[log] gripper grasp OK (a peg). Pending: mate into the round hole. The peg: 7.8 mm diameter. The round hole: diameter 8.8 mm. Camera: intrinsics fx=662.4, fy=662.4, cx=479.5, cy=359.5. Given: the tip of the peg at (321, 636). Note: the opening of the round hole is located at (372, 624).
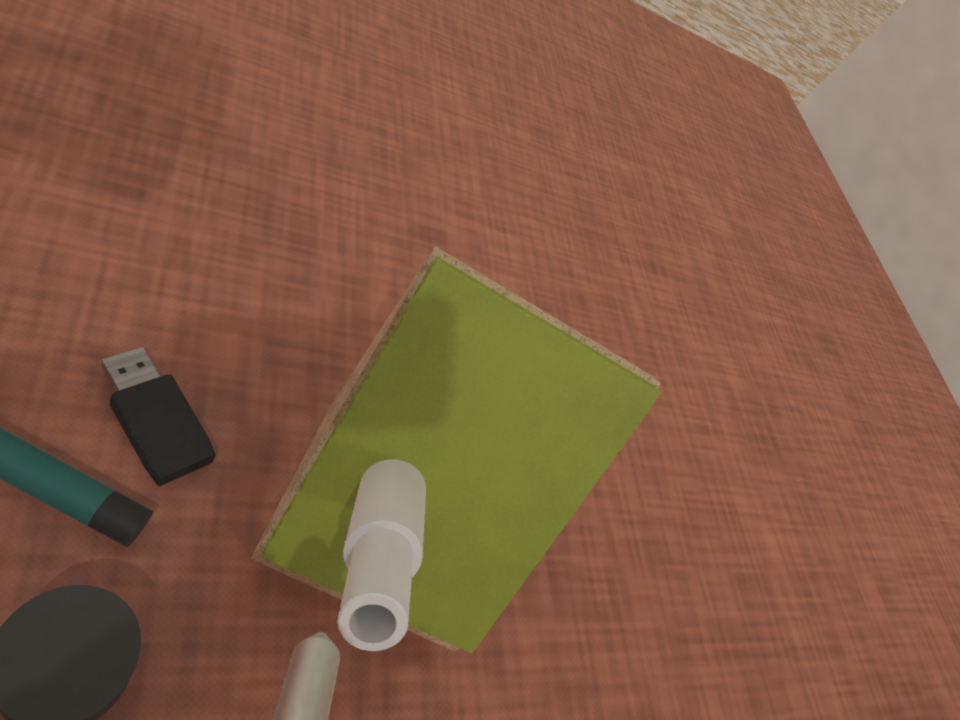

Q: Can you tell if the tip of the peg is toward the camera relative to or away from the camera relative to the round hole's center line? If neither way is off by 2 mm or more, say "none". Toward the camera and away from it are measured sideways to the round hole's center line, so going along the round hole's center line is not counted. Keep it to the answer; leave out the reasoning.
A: Toward
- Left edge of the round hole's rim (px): (349, 620)
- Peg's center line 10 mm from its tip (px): (309, 682)
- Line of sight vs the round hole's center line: 40.1°
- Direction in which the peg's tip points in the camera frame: [-0.05, -0.31, 0.95]
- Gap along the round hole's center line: 9.3 mm
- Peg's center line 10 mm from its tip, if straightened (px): (309, 682)
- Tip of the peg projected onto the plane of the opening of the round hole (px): (330, 600)
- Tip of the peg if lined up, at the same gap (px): (367, 661)
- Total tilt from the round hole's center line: 0.1°
